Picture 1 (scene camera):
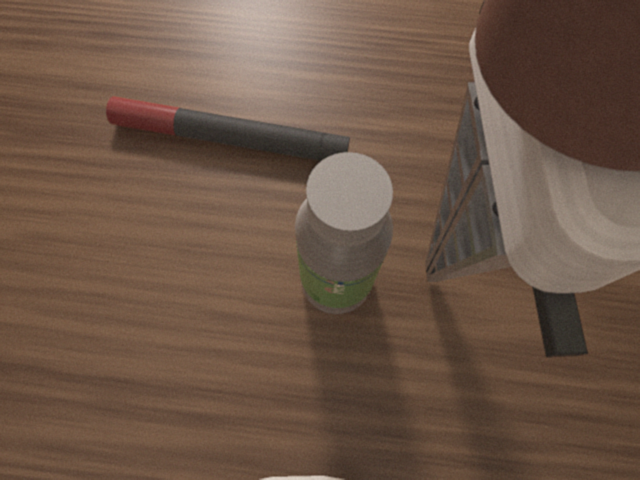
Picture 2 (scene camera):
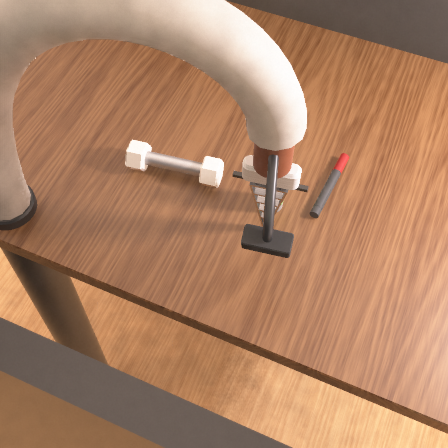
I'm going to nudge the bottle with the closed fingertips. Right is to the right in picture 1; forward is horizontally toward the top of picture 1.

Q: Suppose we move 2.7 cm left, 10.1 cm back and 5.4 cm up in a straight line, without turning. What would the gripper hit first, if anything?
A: Nothing
